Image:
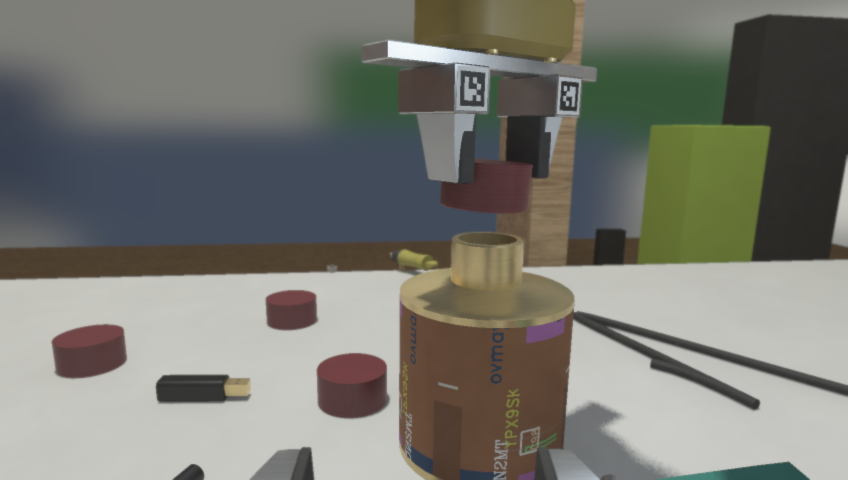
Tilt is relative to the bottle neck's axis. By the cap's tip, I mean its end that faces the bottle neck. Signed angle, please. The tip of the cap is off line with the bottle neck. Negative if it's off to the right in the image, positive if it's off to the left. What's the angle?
3°

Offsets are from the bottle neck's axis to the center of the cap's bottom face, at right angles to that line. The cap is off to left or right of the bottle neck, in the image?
Left

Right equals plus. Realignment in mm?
2.4 mm

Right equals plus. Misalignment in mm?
-2.4 mm
